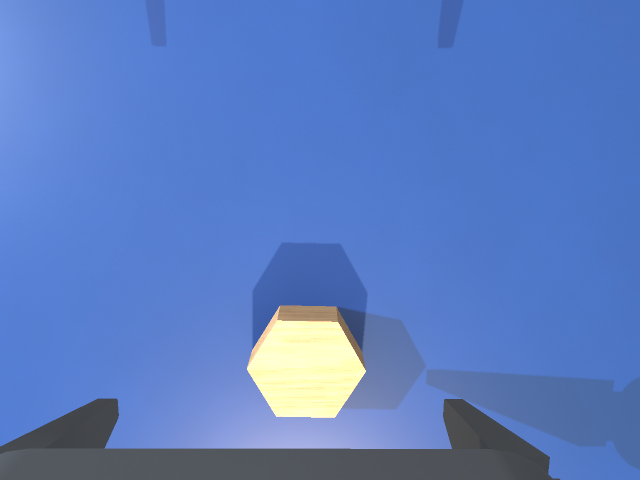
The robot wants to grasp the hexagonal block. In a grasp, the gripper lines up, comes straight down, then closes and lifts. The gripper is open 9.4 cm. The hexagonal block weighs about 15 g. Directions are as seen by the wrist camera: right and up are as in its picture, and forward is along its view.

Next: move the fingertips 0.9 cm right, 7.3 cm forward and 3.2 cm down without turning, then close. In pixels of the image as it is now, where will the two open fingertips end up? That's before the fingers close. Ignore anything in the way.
(204, 427) and (423, 427)

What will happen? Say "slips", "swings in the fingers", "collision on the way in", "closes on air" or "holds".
closes on air

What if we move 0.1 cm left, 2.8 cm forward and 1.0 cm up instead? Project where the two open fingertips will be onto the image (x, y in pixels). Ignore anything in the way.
(146, 351) and (420, 351)

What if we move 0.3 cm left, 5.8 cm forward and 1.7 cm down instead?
(167, 405) and (403, 405)
